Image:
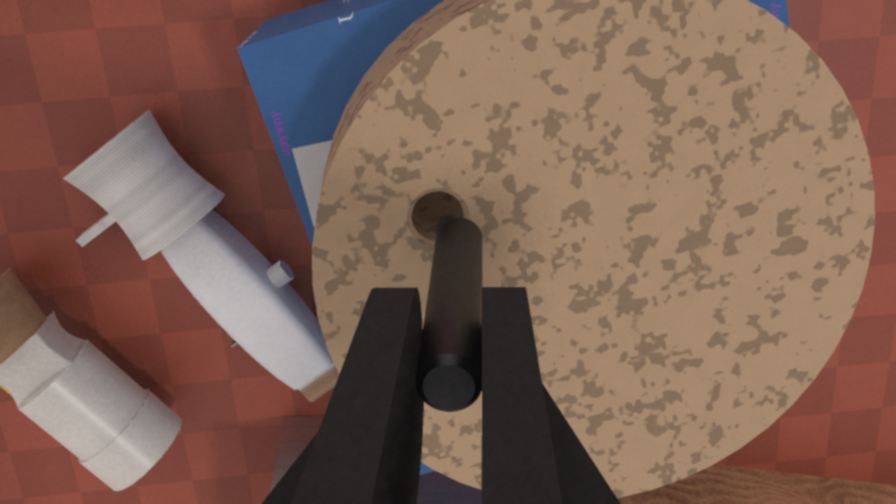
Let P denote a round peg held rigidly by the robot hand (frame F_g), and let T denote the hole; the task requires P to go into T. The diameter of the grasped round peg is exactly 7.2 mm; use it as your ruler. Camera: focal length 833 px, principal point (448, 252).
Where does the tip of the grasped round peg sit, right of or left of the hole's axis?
right
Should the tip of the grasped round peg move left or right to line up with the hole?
left
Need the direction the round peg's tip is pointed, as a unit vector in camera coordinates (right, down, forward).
[0.04, -0.38, 0.92]
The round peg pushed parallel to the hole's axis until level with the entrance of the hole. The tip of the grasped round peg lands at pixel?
(459, 236)
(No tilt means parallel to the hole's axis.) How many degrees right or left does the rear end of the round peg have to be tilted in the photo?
7° right.
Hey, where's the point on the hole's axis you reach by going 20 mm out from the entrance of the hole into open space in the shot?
(449, 268)
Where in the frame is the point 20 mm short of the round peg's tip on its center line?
(455, 293)
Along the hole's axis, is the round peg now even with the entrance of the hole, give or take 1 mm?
yes
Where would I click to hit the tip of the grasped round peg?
(459, 237)
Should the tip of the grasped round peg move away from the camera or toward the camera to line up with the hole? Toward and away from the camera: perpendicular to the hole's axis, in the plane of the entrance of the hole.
toward
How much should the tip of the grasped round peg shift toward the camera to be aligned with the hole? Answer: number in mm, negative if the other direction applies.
3.8
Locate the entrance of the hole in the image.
(438, 217)
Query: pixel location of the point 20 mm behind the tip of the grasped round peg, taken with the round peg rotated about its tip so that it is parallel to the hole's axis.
(474, 291)
